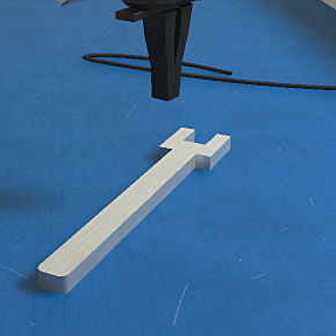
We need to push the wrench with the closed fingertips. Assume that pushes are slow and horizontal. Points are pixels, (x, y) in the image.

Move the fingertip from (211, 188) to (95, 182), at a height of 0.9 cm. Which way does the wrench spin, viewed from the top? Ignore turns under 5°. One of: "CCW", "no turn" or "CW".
CCW
